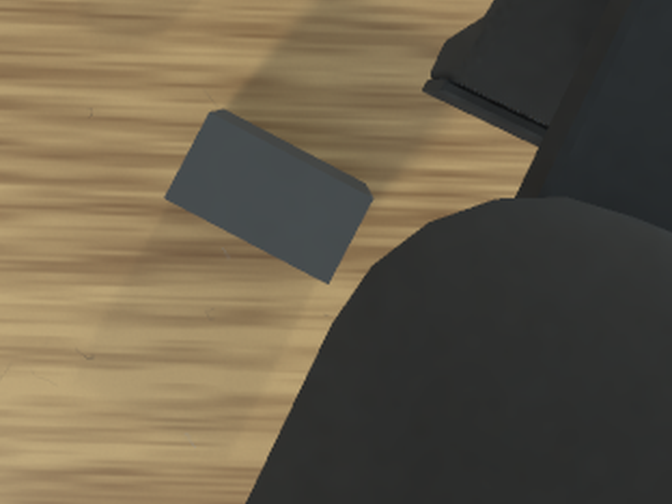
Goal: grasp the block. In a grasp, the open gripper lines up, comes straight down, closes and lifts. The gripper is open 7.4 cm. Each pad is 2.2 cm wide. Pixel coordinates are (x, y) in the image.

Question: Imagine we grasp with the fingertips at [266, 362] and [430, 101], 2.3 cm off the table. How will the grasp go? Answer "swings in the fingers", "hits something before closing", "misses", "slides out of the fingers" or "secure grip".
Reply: secure grip
